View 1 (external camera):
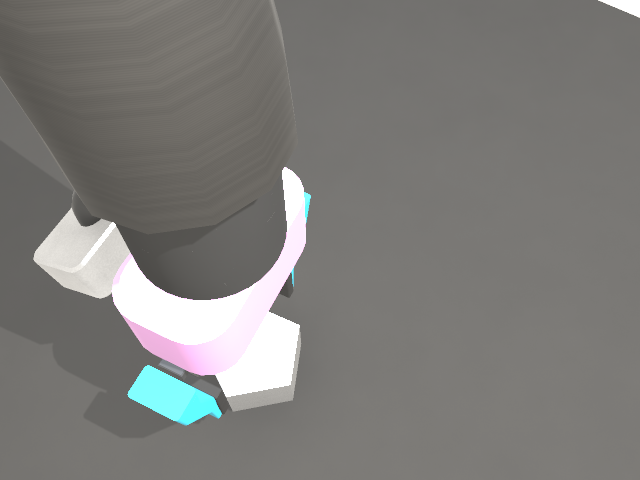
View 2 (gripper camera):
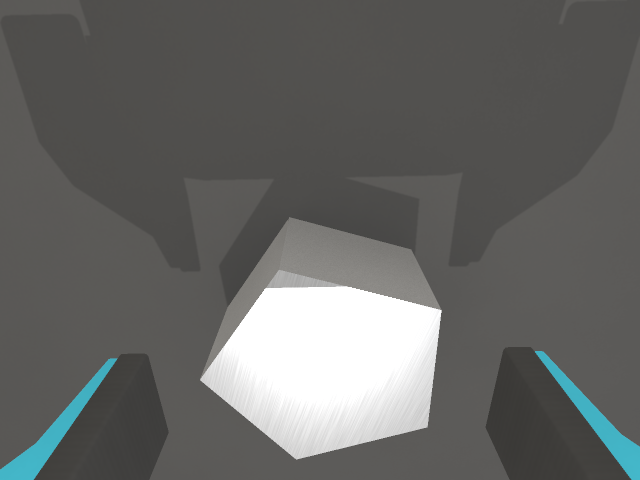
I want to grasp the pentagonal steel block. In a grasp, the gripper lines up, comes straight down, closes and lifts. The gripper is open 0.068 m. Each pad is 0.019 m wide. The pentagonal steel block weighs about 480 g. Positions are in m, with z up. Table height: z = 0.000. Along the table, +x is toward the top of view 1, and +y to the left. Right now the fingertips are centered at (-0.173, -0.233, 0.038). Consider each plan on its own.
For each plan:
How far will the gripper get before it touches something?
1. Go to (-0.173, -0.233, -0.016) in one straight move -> About 0.039 m
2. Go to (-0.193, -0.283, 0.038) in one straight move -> All the way
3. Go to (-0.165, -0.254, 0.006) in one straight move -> About 0.012 m
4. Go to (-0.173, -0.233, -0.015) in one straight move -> About 0.039 m
